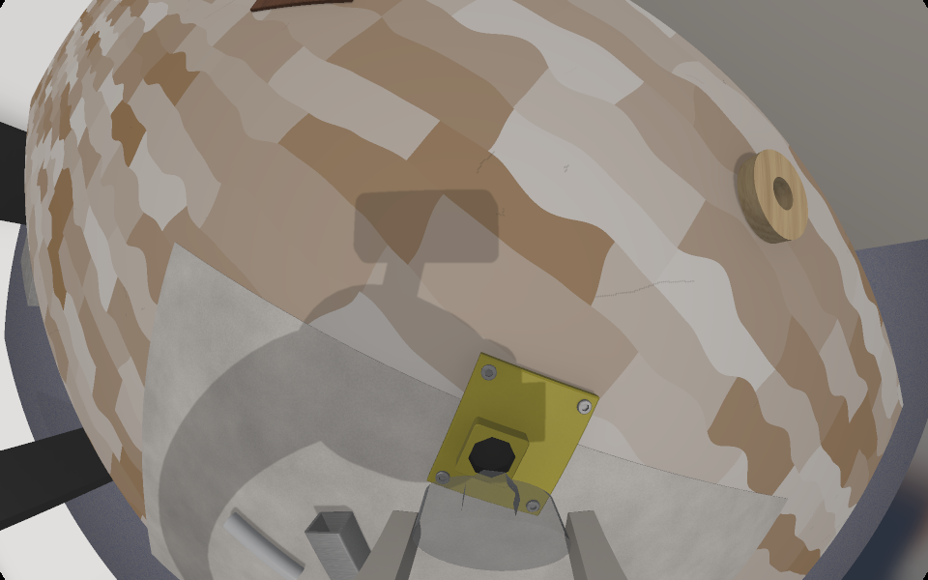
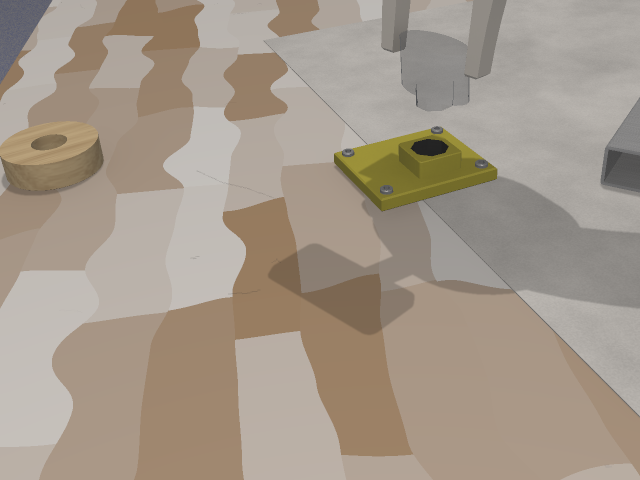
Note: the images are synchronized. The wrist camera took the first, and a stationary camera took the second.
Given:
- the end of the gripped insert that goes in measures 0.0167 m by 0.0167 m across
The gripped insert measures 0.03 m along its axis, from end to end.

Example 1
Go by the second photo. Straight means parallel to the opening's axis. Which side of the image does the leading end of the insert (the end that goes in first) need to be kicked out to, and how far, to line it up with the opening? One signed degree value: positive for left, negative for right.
1.9°

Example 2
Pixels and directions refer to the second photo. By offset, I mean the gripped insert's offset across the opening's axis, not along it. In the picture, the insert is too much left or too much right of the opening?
Too much right

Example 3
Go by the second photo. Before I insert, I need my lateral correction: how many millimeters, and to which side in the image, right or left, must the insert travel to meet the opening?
2.1 mm, left

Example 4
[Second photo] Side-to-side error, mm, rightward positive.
2.1 mm
